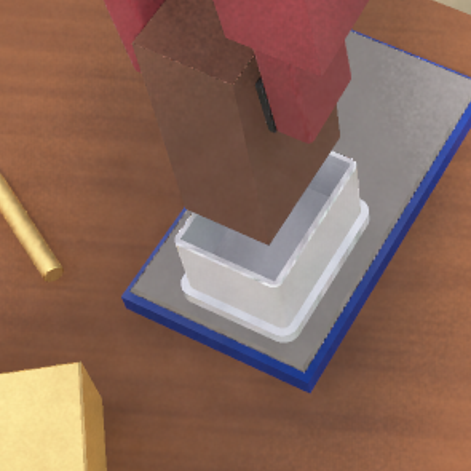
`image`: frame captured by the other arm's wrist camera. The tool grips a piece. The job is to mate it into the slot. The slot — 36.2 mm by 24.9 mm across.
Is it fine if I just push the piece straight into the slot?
Yes. It's lined up and straight, so guide it straight in.
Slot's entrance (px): [267, 200]
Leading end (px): [264, 172]
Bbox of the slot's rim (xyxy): [180, 125, 351, 281]
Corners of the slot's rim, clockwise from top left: [259, 125], [351, 163], [274, 281], [180, 239]
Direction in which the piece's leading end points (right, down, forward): [-0.01, 0.43, 0.90]
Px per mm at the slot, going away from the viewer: 3.6
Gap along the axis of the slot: 10 mm
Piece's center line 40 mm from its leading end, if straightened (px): [239, 53]
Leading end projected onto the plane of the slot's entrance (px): [269, 197]
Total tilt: 0.3°
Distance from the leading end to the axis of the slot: 1 mm
